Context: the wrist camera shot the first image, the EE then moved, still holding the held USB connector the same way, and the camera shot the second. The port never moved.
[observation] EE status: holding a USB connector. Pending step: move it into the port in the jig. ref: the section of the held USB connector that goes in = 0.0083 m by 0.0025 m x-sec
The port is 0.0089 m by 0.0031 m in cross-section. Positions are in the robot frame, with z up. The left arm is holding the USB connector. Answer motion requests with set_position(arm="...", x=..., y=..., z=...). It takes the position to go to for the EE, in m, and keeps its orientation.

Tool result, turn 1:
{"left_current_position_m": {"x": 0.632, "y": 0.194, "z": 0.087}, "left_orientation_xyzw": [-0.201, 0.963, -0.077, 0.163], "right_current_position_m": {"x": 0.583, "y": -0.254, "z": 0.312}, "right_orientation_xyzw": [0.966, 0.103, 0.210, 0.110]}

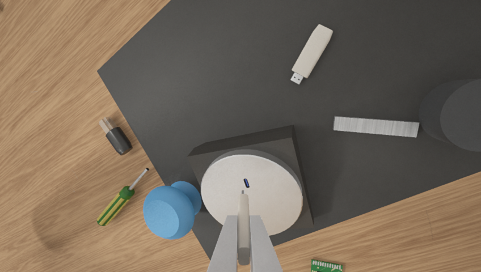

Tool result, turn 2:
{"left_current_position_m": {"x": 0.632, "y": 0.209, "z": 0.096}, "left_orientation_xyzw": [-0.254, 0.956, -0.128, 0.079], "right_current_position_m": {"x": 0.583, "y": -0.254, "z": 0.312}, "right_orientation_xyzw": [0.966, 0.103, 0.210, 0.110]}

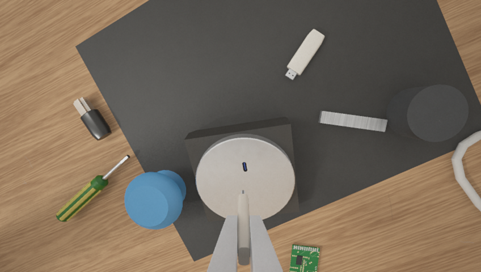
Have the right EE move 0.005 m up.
set_position(arm="right", x=0.583, y=-0.254, z=0.317)
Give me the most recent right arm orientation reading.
[0.966, 0.103, 0.210, 0.110]
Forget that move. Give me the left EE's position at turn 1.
{"x": 0.632, "y": 0.194, "z": 0.087}
